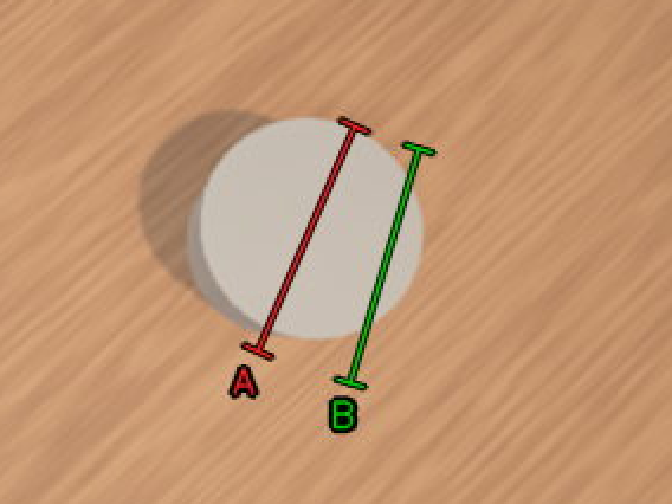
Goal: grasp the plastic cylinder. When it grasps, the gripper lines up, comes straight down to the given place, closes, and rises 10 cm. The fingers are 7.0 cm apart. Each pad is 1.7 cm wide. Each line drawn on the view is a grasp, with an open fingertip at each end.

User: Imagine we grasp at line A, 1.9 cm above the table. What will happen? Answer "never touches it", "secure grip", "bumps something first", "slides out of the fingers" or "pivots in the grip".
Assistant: secure grip
